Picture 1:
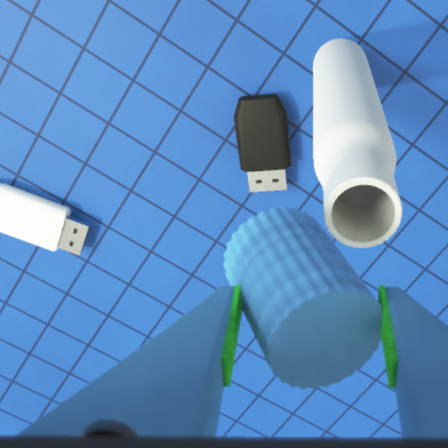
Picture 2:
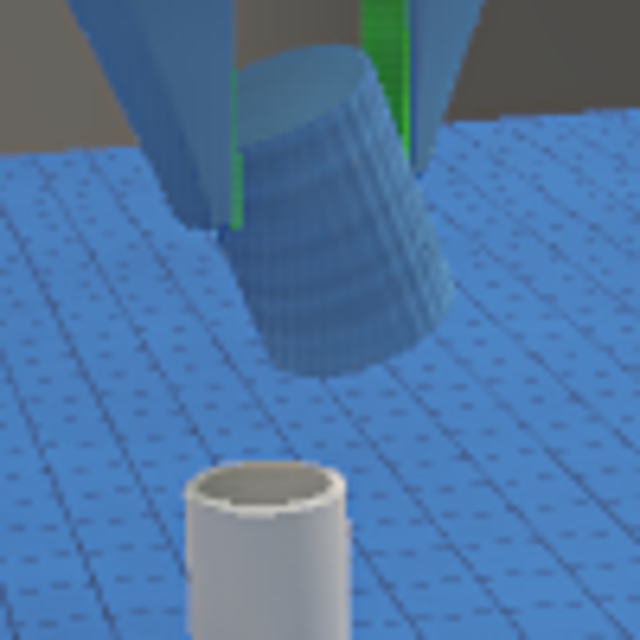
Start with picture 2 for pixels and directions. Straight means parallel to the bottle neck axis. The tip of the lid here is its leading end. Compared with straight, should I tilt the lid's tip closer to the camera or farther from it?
Closer to the camera.
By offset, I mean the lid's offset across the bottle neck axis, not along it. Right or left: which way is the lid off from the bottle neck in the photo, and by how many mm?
Right, 10 mm
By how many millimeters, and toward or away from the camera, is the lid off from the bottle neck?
14 mm away from the camera.
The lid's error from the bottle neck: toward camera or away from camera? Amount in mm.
Away from camera, 14 mm.
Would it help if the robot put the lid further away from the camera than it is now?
No
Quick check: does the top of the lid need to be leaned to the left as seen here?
No.
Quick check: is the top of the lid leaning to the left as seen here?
Yes.
